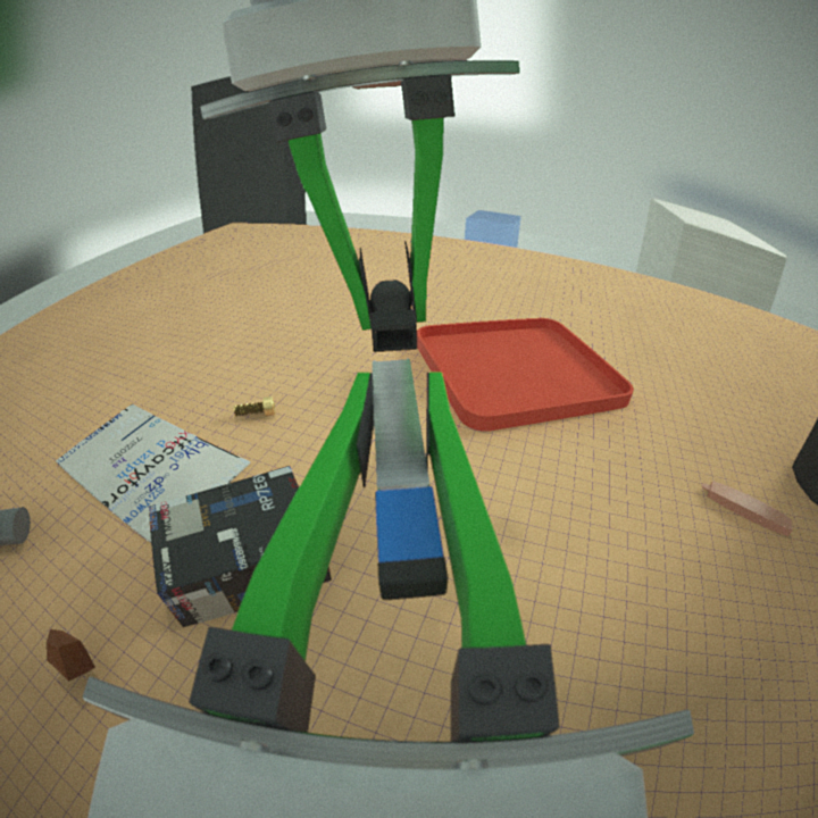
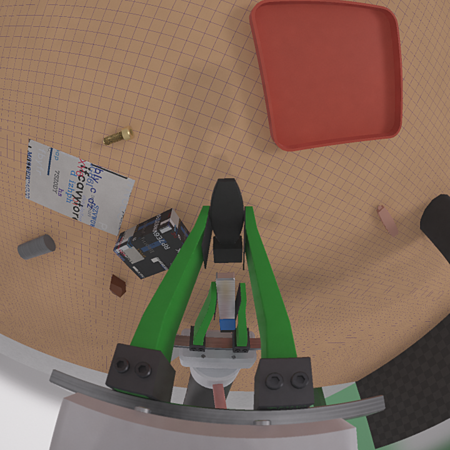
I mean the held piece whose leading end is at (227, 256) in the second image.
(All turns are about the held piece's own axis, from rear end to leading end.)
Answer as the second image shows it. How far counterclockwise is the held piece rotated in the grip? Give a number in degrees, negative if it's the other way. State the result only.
5
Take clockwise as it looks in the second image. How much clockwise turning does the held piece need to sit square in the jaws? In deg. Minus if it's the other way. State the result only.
5
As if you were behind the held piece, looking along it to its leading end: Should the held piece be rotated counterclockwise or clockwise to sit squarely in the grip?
Clockwise
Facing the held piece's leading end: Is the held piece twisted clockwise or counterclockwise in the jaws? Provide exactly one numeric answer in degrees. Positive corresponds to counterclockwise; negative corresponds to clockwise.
-5
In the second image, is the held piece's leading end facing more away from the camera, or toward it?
Away
